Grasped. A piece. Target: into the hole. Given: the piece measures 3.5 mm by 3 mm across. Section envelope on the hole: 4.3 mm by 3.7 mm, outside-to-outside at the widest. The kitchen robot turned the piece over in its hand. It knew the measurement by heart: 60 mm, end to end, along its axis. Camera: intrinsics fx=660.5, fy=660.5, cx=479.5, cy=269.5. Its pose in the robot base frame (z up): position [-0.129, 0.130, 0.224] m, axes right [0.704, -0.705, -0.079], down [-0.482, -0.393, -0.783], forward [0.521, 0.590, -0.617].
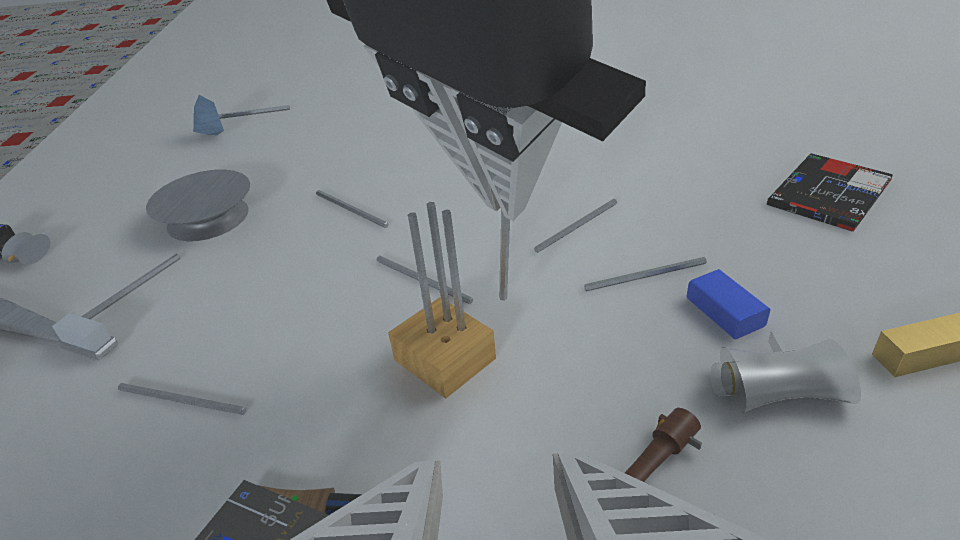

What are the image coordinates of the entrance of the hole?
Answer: (445,339)
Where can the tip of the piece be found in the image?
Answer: (503,298)
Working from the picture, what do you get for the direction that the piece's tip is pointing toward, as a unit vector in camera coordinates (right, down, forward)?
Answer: [0.01, 0.69, 0.72]
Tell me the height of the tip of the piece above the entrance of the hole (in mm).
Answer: 0 mm
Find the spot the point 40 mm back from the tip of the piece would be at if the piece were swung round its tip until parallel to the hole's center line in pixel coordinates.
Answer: (497,218)
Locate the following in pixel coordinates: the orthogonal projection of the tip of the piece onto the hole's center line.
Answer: (445,338)
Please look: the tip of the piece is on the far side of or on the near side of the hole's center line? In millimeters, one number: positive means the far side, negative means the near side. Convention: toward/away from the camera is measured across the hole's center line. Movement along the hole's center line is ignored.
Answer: 20
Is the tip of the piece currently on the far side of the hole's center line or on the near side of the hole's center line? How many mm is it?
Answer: far side, 20 mm
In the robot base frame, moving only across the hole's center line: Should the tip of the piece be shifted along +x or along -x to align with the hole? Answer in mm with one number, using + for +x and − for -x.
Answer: -32
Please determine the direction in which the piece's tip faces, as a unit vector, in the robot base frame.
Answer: [0.05, 0.15, -0.99]
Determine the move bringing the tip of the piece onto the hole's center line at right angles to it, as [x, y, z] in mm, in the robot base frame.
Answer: [-32.3, 0.8, 0.0]
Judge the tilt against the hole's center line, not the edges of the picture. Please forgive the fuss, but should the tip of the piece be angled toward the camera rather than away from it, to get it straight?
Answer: Yes
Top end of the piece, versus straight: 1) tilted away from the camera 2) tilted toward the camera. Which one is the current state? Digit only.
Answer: 2
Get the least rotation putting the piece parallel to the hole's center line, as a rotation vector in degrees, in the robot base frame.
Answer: [-9, 3, 0]
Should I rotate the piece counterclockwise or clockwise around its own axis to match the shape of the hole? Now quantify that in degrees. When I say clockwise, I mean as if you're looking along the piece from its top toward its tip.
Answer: Can't tell exactly from this view: somewhere between 29° clockwise and 9° counterclockwise. I'd look again from closer, or from another side.
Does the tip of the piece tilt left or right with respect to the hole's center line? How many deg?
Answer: left, 4°
